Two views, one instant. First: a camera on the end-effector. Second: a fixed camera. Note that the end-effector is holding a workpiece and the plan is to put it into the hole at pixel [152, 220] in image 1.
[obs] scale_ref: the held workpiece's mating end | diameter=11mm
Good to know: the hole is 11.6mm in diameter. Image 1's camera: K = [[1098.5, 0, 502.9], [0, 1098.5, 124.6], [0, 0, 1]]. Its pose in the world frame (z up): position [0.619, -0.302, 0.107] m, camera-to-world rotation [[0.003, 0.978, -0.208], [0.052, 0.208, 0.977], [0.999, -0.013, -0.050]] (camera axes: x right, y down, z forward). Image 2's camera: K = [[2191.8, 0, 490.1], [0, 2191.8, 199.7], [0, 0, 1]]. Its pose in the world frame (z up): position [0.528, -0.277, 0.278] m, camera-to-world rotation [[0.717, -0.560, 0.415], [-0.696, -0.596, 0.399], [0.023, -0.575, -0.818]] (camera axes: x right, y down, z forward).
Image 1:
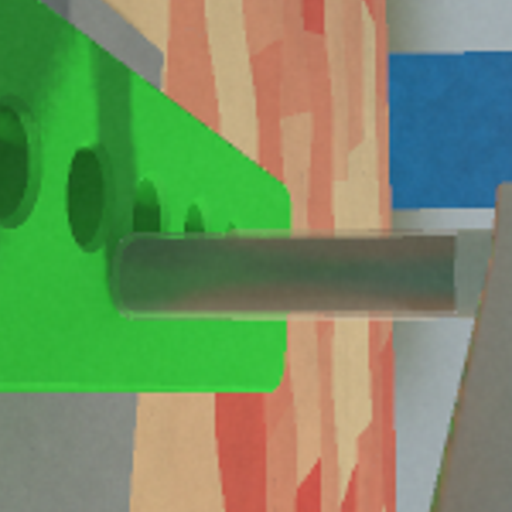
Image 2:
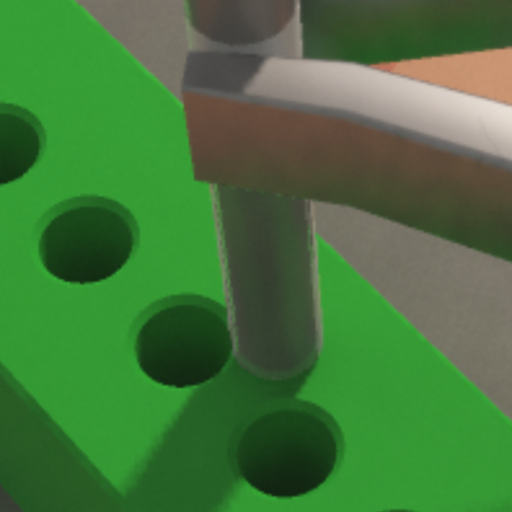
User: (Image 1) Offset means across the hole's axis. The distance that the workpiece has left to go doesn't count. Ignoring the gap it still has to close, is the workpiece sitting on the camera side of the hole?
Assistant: Yes
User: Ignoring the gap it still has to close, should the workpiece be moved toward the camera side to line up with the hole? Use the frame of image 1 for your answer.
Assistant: No
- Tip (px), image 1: [125, 275]
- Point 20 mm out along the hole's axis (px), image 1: [298, 219]
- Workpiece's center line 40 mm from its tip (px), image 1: [441, 273]
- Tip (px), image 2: [277, 344]
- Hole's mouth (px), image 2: [182, 341]
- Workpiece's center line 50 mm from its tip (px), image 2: [250, 86]
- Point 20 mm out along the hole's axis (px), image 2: [166, 248]
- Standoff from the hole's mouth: 0.0002 m
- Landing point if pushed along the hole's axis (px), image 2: [277, 344]
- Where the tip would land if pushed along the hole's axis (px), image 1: [124, 275]
